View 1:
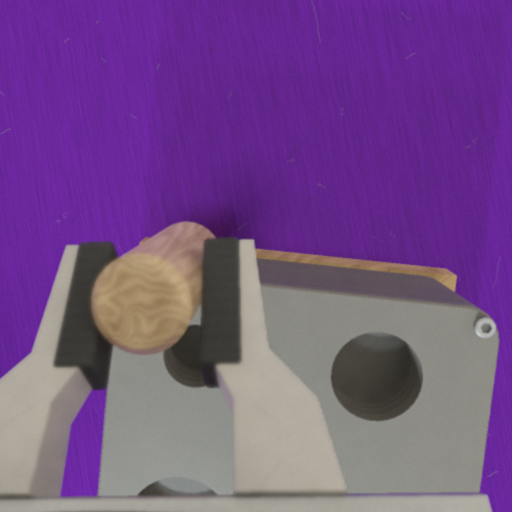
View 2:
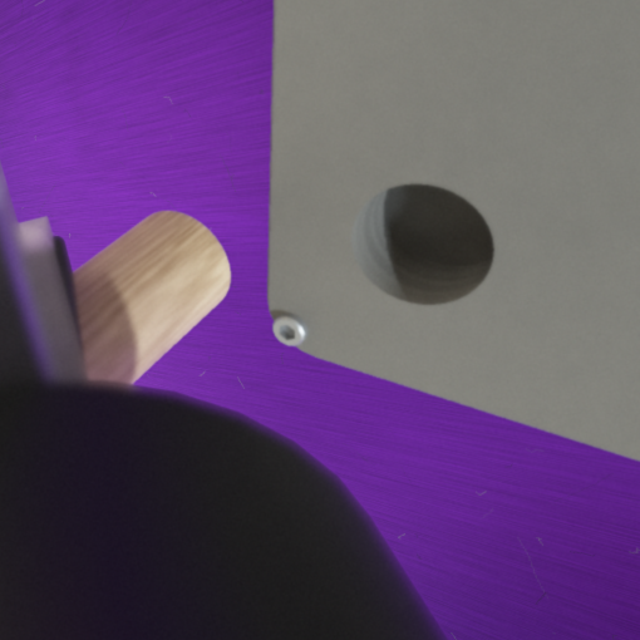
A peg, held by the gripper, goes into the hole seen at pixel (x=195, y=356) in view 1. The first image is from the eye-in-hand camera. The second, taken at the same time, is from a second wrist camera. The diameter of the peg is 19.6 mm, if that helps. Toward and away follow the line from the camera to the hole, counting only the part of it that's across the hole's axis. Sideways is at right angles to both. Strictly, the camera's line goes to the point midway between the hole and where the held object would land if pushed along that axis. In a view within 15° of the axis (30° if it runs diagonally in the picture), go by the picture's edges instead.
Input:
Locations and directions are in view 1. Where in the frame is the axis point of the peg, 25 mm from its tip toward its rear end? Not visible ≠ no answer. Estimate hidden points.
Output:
[169, 274]

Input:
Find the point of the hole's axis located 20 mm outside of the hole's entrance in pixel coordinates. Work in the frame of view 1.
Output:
[188, 383]

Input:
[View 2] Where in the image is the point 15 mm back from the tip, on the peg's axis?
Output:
[135, 299]

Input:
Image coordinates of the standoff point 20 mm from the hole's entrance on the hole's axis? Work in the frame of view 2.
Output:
[359, 307]

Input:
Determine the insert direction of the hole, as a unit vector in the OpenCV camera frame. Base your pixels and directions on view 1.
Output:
[0.04, -0.05, 1.00]

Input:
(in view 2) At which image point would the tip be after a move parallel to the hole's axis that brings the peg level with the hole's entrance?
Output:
[223, 229]

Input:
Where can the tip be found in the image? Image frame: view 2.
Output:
[186, 256]

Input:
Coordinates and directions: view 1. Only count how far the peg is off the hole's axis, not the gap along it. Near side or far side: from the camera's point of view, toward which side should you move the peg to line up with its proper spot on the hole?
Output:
Far side

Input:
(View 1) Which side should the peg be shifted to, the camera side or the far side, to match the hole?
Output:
The far side, 31.3 mm.

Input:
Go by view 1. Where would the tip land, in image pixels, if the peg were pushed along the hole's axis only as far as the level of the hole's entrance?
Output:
[192, 248]

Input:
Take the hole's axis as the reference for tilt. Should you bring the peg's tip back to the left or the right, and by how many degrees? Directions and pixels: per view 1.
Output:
The left, 3°

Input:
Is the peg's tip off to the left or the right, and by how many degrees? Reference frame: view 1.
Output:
The right, 3°

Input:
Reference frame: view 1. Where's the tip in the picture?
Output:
[187, 255]

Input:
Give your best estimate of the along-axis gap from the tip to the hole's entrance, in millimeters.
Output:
12.0

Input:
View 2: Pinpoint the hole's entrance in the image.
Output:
[417, 246]
